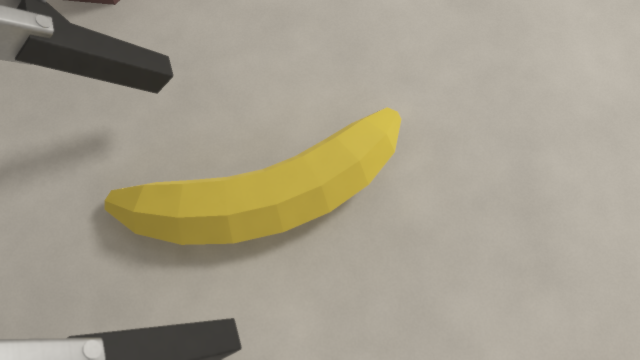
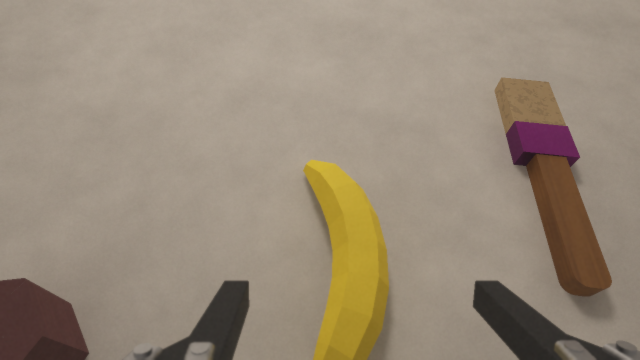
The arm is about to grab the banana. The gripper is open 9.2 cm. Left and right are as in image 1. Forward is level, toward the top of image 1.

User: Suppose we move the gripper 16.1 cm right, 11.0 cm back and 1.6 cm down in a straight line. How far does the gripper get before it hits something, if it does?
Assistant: About 5.4 cm
